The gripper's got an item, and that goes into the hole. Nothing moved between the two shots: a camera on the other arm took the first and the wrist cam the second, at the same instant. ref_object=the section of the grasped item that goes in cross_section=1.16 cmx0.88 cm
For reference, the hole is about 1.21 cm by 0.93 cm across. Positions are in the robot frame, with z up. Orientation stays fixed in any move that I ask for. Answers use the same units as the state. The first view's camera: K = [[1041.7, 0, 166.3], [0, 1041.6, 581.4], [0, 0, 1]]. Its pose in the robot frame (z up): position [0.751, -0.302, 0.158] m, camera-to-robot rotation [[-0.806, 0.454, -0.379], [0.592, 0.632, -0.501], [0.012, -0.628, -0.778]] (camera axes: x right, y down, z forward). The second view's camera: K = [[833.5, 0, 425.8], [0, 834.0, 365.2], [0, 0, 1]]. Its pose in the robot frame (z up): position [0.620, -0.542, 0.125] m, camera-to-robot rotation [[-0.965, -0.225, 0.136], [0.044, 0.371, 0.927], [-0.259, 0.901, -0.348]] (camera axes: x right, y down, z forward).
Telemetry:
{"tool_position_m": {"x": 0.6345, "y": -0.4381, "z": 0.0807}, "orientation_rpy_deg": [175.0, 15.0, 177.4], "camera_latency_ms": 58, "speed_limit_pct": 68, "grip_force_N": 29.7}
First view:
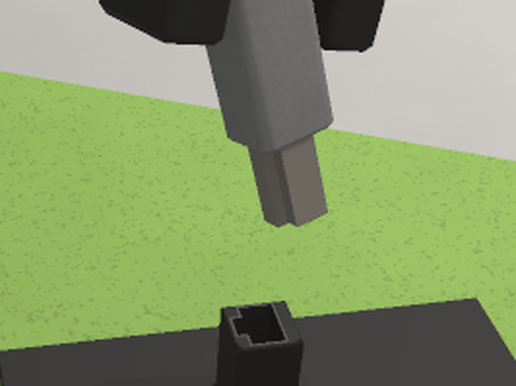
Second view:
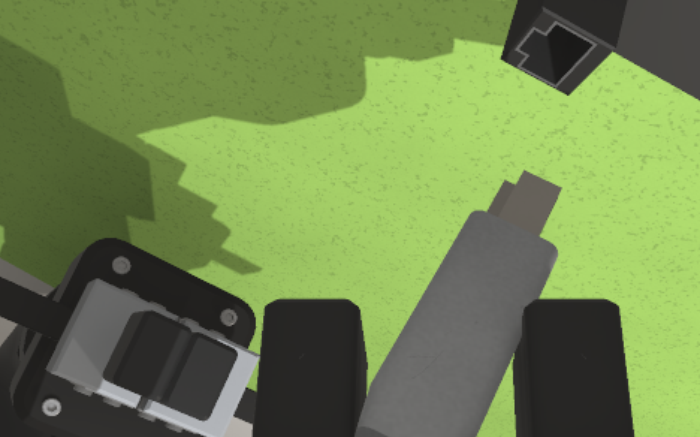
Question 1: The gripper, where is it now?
{"x": 0.6345, "y": -0.4381, "z": 0.0807}

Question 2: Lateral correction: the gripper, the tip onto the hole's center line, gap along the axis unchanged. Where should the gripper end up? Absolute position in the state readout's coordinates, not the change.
{"x": 0.6365, "y": -0.4424, "z": 0.0807}

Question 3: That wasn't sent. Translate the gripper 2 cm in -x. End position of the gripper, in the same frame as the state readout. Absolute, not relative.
{"x": 0.6145, "y": -0.4381, "z": 0.0807}
